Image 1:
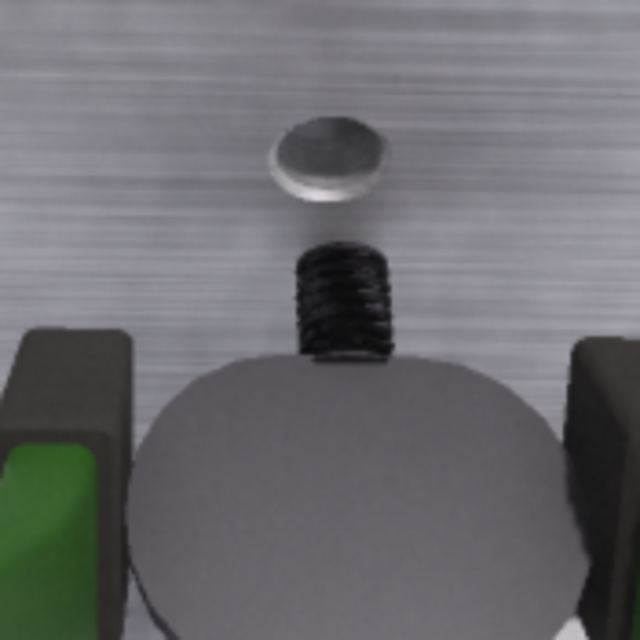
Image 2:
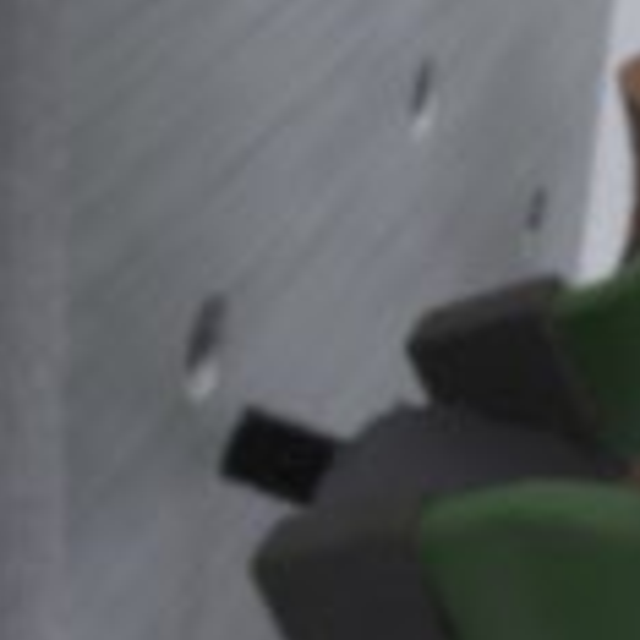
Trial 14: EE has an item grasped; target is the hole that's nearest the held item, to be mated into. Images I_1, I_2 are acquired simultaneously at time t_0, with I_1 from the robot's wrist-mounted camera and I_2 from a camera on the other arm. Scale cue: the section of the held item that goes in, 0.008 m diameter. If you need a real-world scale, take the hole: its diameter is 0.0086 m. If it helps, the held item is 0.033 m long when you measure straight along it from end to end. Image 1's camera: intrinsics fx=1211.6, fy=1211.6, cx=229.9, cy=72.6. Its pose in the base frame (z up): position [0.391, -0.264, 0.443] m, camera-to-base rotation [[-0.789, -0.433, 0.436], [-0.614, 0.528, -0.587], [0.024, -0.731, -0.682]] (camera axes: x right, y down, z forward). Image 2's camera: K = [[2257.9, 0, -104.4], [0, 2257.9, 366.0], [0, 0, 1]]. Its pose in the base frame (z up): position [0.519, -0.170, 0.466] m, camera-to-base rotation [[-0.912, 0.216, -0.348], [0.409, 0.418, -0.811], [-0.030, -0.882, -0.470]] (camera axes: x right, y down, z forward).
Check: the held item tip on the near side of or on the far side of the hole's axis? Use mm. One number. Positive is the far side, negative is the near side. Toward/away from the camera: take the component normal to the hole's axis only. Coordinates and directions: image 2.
6
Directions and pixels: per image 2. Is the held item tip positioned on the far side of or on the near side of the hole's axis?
Far side
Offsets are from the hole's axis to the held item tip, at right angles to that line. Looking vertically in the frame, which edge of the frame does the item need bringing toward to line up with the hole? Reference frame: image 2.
The top edge
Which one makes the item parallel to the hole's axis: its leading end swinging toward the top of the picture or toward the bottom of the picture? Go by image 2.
Down
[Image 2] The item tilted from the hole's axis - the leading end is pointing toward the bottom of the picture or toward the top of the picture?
Up
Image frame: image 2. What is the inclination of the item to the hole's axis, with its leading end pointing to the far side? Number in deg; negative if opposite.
-4
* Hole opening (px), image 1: [330, 160]
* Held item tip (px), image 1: [341, 263]
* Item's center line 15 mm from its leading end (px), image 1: [350, 436]
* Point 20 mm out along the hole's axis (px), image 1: [347, 376]
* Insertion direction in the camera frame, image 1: [0.00, -0.68, 0.73]
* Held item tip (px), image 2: [235, 441]
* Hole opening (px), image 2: [206, 346]
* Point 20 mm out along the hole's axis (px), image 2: [428, 392]
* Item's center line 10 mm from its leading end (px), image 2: [339, 480]
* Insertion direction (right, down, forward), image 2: [-0.88, -0.20, 0.43]
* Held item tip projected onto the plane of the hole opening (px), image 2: [209, 435]
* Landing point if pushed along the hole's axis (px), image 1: [339, 239]
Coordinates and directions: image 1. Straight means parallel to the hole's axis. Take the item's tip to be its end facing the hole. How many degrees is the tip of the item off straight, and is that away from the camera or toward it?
9°, toward the camera
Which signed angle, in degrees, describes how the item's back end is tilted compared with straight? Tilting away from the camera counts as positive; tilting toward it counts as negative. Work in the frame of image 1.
+9°
